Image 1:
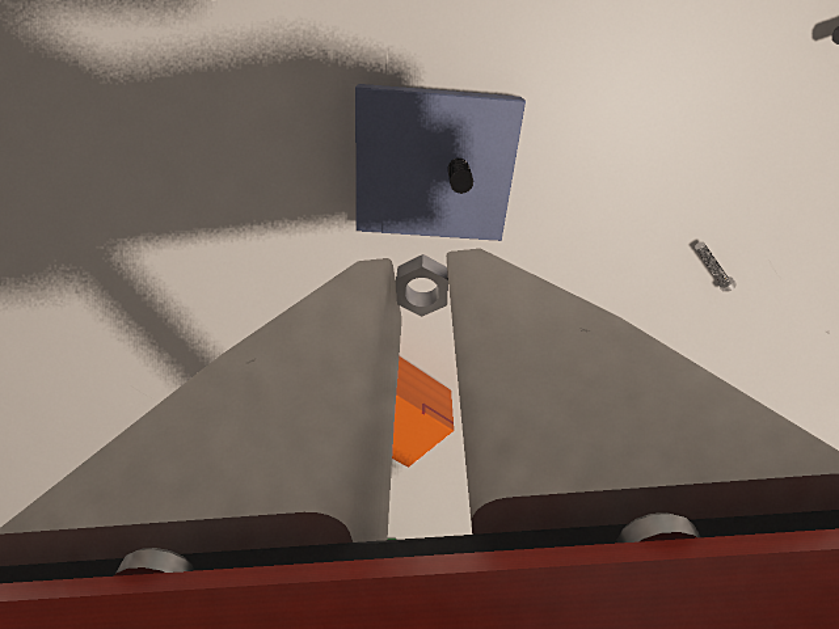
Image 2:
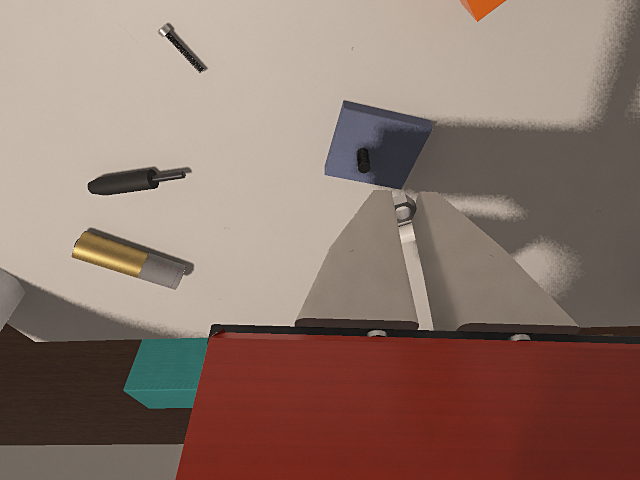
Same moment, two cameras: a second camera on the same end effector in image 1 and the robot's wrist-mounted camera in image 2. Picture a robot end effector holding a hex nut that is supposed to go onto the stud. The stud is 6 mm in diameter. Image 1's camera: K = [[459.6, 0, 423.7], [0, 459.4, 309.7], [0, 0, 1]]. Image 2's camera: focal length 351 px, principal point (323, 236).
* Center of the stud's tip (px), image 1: (461, 182)
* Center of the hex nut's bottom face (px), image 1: (422, 278)
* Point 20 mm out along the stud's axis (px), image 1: (468, 210)
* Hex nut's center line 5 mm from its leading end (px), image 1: (422, 292)
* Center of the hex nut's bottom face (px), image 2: (399, 204)
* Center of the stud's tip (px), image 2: (364, 168)
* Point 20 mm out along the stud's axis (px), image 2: (367, 197)
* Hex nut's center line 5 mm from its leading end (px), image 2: (402, 212)
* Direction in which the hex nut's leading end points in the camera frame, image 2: [-0.02, -0.71, 0.71]
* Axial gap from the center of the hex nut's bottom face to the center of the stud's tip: 32.7 mm
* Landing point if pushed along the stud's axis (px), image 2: (389, 154)
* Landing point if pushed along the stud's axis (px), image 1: (423, 218)
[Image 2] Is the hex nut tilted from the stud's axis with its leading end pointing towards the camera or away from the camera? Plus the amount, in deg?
2° away
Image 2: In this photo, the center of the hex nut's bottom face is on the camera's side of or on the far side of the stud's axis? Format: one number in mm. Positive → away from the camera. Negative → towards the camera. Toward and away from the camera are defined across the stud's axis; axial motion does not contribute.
-5.0
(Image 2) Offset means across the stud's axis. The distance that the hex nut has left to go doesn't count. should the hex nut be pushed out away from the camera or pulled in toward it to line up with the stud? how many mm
pushed out away from the camera, 5.0 mm
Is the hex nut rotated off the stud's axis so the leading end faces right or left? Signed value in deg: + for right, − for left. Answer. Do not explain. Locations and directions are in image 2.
-3
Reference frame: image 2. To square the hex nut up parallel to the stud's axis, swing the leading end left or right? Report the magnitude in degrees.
3° right
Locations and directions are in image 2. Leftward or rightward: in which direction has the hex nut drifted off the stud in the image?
Rightward
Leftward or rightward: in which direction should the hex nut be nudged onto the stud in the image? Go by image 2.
Leftward
